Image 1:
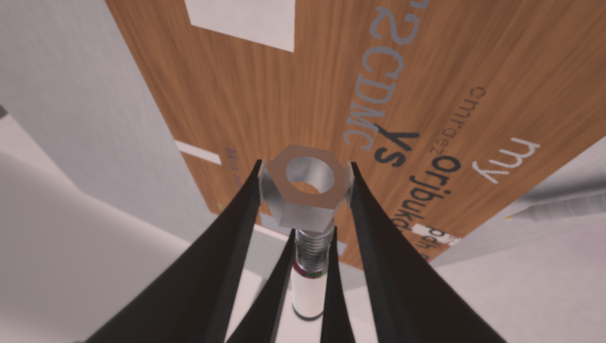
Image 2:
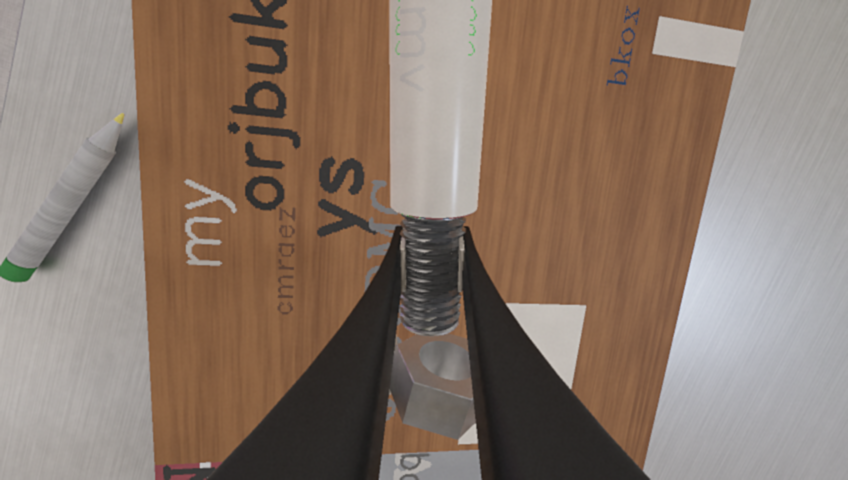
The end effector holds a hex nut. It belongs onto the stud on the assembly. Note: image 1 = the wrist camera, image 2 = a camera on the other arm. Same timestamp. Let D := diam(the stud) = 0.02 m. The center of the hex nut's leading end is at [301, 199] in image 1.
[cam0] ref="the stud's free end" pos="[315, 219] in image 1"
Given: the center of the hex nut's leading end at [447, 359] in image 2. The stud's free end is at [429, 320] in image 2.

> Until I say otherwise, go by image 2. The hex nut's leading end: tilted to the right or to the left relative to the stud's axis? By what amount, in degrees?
11.5° right
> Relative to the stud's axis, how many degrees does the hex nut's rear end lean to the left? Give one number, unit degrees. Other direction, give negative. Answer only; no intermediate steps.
+11.5
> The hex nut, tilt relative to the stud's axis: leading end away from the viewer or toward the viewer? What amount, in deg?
1.0° toward
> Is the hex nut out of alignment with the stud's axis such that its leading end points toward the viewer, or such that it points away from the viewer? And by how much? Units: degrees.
1.0° toward
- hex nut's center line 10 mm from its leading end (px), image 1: [306, 184]
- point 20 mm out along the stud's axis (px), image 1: [316, 193]
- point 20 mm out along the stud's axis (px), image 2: [428, 371]
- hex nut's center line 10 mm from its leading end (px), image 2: [441, 382]
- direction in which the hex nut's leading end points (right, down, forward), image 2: [0.22, -0.90, -0.37]
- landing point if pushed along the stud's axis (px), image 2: [449, 321]
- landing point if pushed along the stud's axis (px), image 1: [301, 217]
